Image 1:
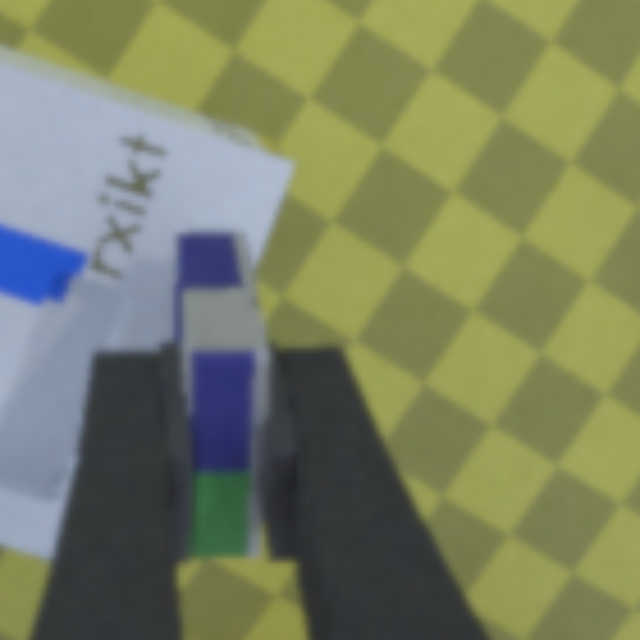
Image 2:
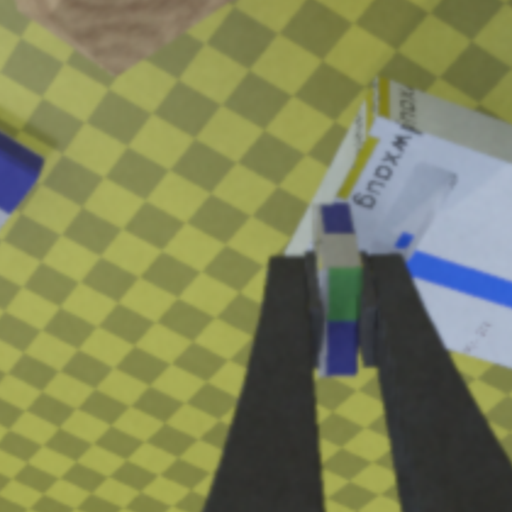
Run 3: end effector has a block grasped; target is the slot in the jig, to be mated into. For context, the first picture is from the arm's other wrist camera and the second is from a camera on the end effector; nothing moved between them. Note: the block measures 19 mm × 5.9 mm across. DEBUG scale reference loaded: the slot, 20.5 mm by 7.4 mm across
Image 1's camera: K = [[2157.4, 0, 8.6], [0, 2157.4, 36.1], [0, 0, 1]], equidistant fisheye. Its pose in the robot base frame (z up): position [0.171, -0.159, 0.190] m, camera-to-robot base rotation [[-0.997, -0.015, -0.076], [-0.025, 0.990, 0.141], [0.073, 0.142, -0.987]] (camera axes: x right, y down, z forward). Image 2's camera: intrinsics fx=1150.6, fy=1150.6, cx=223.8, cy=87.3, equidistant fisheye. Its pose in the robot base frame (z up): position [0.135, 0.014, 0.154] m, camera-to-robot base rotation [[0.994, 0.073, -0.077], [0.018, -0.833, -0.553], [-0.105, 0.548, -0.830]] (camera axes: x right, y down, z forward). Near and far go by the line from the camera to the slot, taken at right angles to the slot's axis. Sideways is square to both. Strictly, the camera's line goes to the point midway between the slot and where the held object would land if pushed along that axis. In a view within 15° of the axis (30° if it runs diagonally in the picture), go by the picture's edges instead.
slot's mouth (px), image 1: (55, 388)
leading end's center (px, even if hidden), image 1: (208, 327)
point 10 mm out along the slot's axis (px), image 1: (66, 424)
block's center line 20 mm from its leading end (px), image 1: (225, 450)
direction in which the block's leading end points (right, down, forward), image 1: [0.02, -0.36, 0.93]
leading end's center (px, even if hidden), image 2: (330, 253)
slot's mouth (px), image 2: (412, 214)
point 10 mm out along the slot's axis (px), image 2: (413, 255)
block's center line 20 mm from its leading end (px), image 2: (339, 320)
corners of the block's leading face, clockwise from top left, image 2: (315, 203), (347, 203), (343, 301), (314, 301)
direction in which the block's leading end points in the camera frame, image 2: [0.02, -0.36, 0.93]
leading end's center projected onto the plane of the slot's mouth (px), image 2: (330, 239)
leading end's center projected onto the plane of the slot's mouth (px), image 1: (201, 316)
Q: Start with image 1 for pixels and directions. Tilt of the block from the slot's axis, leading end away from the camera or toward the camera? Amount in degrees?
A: toward, 10 deg
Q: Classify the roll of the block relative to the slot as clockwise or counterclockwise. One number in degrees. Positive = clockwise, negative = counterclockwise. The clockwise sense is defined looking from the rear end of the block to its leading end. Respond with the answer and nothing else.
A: -21
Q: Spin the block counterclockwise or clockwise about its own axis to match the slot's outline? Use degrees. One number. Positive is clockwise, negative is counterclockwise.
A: 21
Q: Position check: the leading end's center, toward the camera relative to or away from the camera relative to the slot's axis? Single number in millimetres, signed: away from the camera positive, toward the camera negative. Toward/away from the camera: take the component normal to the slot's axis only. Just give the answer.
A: -0.6
